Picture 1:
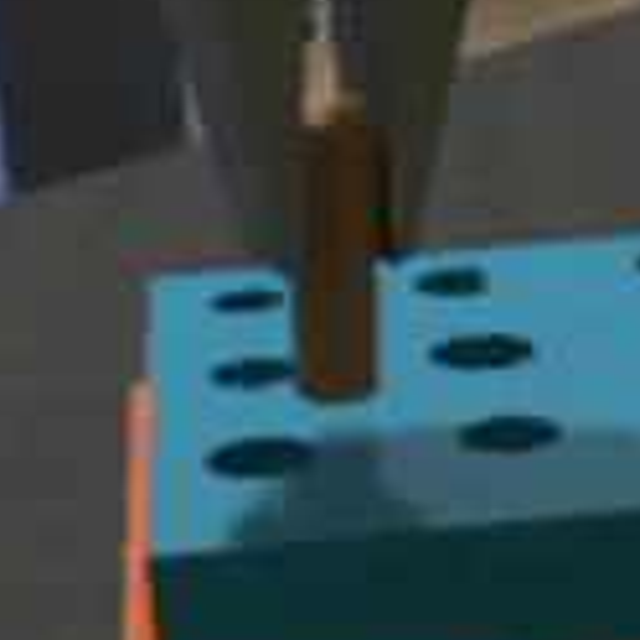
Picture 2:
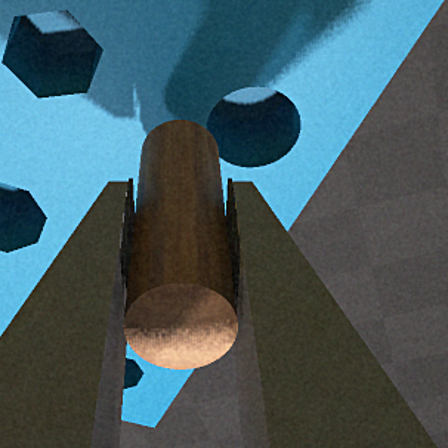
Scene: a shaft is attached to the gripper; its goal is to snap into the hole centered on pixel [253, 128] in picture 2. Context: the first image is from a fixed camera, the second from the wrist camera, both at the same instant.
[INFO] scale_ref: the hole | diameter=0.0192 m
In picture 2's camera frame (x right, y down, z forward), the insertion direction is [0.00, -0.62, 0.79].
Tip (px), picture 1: (336, 386)
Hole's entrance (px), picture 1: (261, 457)
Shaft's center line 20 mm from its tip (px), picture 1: (332, 276)
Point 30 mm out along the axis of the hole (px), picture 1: (244, 285)
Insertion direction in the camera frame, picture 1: [0.05, 0.92, 0.39]
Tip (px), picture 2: (179, 155)
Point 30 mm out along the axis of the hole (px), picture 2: (269, 224)
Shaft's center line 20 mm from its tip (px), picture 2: (180, 210)
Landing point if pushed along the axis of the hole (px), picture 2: (179, 129)
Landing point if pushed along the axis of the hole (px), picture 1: (340, 437)

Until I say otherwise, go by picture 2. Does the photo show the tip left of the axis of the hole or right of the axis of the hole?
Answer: Left

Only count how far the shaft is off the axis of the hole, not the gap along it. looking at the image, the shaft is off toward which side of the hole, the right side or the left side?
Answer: the left side

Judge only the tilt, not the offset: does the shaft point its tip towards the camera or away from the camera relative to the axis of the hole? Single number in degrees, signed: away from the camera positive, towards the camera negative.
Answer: 7

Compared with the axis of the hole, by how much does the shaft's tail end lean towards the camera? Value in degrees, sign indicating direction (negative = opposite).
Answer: 7

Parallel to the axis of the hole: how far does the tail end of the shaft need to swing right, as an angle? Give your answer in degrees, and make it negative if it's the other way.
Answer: -1

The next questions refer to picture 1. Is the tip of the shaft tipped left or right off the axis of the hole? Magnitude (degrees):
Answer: 3 degrees left

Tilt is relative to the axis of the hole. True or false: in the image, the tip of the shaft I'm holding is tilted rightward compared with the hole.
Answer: False
